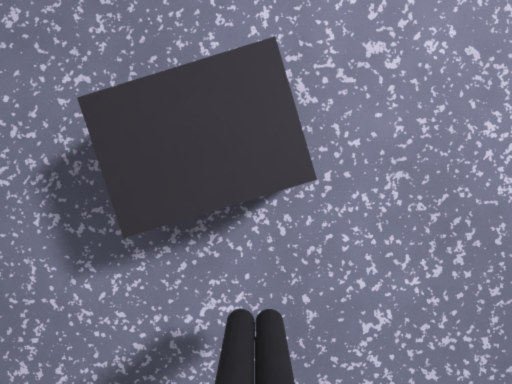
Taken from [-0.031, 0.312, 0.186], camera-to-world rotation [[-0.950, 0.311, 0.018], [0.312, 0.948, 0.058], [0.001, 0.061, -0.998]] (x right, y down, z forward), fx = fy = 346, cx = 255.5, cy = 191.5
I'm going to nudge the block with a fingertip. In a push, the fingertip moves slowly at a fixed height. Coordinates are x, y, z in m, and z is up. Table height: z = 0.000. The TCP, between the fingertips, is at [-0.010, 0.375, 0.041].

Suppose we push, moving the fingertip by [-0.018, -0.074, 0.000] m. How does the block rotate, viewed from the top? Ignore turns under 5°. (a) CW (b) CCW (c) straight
b

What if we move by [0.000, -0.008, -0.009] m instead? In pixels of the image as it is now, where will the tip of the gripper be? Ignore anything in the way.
[249, 300]

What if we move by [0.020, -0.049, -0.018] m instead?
[182, 226]

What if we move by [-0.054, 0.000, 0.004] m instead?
[376, 289]

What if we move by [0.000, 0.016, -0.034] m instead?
[264, 323]

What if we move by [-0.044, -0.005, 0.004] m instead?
[351, 285]
